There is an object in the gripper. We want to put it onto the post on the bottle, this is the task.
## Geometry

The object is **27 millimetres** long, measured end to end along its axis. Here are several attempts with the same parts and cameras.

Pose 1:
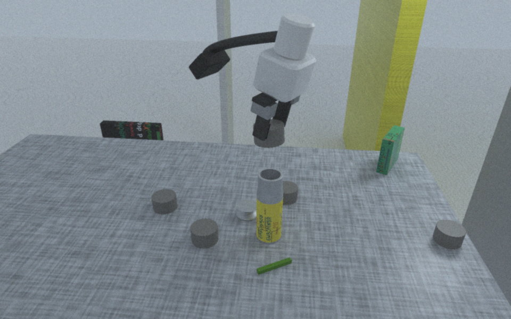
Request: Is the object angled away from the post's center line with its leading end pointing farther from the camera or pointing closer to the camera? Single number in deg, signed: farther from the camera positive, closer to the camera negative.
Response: -2.5

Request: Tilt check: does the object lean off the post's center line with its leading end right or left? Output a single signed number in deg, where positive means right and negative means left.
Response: 4.1
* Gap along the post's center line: 56.5 mm

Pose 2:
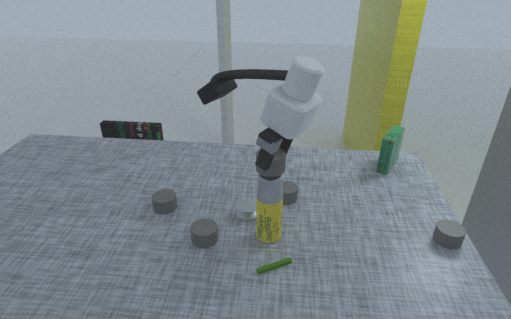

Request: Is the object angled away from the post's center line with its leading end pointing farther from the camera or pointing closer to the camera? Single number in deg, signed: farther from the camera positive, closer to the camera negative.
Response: -0.1

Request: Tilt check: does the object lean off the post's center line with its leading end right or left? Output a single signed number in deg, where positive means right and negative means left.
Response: -0.1
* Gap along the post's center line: 9.2 mm

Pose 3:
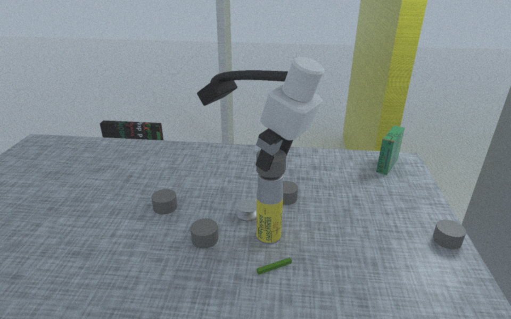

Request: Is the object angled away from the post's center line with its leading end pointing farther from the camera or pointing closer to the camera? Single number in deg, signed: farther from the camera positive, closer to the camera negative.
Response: 0.1

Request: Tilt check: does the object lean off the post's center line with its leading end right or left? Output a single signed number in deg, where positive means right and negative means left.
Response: 0.2
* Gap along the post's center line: 8.0 mm

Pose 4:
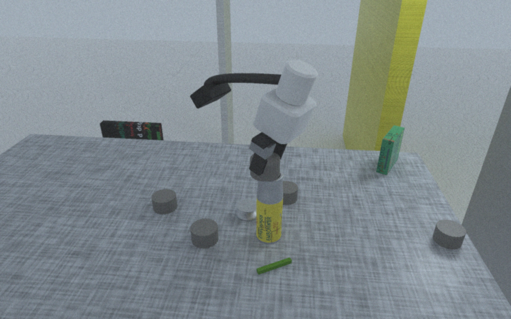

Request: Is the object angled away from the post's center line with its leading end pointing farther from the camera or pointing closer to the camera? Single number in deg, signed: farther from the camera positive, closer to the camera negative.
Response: 0.7

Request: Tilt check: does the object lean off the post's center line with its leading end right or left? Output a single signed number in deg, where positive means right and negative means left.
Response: 1.4
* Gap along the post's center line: 6.1 mm

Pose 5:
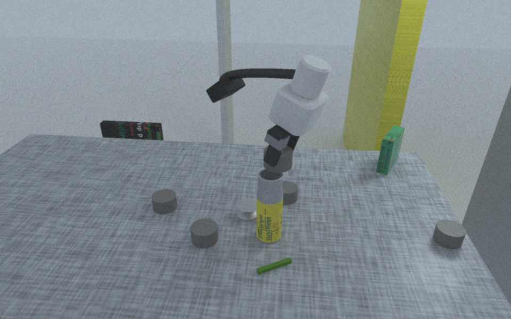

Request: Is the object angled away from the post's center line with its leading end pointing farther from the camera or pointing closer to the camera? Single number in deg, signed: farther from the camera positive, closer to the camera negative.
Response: 0.0

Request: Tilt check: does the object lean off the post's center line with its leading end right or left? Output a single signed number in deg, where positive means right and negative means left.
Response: 0.0
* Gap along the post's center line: 6.0 mm

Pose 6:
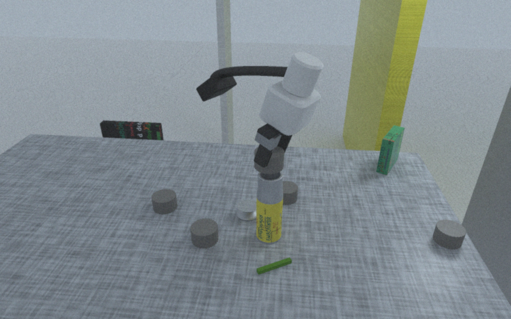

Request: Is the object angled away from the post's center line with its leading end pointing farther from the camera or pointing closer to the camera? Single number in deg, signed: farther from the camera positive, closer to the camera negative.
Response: -1.4

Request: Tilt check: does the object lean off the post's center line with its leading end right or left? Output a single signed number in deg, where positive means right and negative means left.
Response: -0.8
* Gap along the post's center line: 12.6 mm

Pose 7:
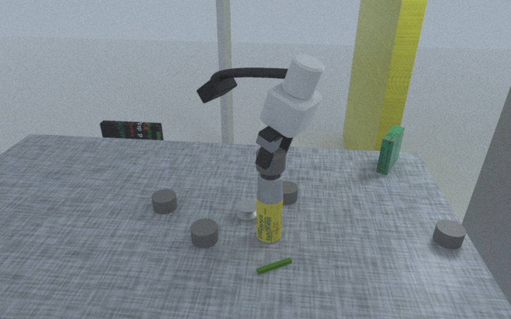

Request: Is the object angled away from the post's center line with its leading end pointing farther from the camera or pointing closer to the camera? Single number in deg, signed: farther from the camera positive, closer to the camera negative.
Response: 0.0

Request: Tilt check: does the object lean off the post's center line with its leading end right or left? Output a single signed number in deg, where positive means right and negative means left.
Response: 0.0
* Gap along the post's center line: 11.7 mm

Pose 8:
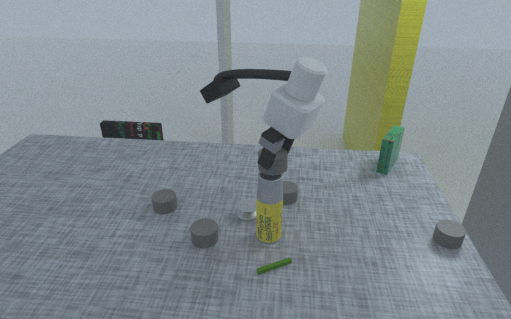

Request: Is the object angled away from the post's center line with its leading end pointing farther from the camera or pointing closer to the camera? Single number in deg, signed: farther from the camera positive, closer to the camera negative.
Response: -1.5

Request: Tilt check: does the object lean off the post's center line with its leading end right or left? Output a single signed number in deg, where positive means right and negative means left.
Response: 1.3
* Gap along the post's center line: 7.7 mm
